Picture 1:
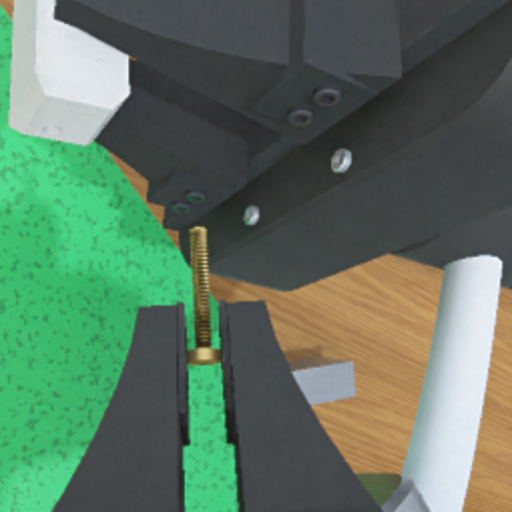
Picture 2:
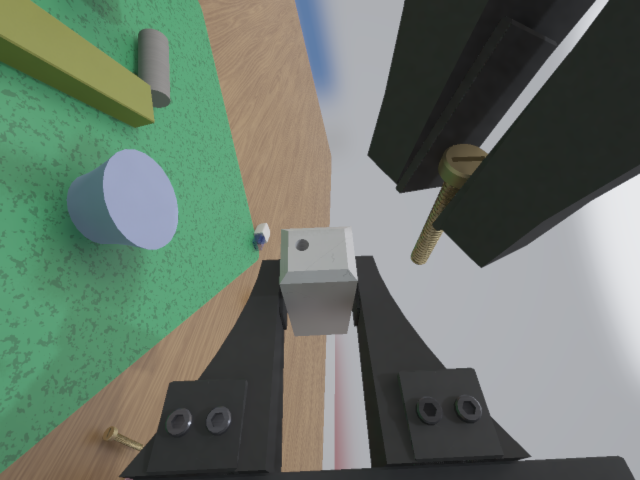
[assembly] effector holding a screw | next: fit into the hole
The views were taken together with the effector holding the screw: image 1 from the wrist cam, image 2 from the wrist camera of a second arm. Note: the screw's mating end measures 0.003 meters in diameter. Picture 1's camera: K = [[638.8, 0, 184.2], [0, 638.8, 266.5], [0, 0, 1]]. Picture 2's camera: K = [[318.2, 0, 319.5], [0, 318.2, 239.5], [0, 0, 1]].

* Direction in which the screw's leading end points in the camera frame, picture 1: [-0.04, -0.96, 0.28]
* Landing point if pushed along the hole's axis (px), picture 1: (191, 97)
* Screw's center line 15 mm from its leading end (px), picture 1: (202, 314)
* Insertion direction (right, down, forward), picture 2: [0.01, 0.54, 0.84]
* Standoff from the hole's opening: 26 mm
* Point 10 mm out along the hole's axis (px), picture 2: (299, 224)
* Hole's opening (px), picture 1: (52, 130)
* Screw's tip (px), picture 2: (418, 258)
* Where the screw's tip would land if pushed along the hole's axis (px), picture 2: (392, 310)
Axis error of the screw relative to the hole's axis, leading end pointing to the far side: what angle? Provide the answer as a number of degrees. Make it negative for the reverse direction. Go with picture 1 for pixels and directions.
0
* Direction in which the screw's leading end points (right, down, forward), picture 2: [0.01, 0.54, 0.84]
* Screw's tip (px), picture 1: (197, 230)
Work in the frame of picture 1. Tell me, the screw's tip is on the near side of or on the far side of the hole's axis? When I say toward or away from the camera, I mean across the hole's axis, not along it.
Near side
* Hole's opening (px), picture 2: (302, 245)
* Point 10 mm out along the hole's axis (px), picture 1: (51, 176)
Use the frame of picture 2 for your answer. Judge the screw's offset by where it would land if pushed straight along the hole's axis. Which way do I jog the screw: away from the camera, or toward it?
away
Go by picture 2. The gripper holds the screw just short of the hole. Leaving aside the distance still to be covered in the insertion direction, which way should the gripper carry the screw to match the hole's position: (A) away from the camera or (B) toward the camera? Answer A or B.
A
